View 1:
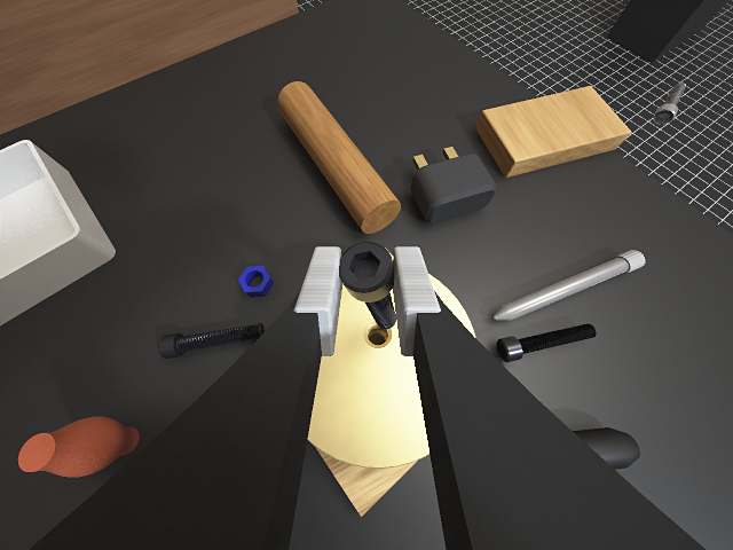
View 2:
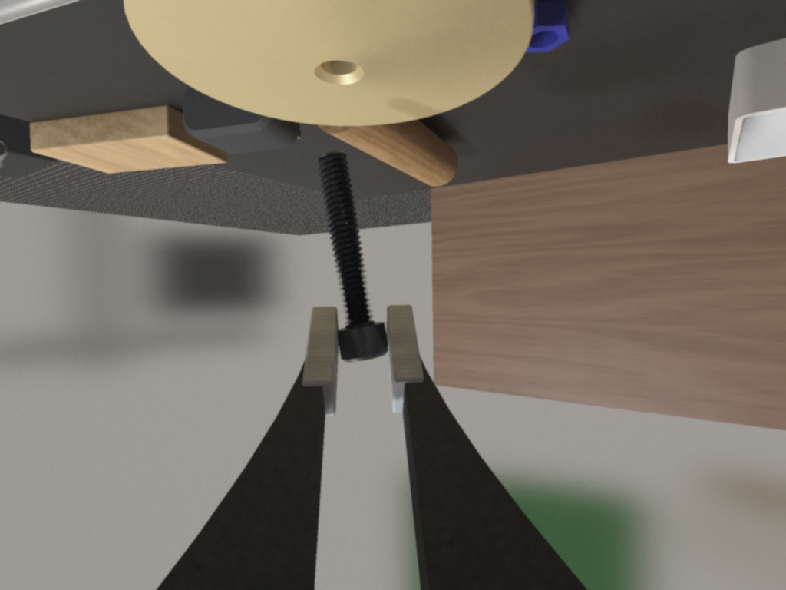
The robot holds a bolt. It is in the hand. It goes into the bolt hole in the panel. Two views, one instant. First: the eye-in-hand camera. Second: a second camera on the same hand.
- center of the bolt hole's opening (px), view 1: (377, 334)
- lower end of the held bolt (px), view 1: (386, 319)
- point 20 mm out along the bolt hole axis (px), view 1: (379, 321)
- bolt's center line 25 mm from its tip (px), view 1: (378, 299)
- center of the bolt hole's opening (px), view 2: (339, 73)
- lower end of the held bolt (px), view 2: (331, 156)
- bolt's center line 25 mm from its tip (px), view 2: (348, 253)
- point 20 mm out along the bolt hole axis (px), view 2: (340, 154)
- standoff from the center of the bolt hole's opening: 20.2 mm
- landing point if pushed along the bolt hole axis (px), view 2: (329, 74)
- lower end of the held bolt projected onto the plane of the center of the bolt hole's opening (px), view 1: (383, 331)

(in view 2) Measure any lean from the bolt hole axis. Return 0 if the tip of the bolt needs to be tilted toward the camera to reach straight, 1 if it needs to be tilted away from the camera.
0

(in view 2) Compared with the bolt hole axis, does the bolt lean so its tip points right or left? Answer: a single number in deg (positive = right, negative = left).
-8

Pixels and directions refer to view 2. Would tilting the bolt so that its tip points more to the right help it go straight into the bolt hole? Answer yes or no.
yes

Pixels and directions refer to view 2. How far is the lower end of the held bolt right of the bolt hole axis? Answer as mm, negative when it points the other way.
-2.4

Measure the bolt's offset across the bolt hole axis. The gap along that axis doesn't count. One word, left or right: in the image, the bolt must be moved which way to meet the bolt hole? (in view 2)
right
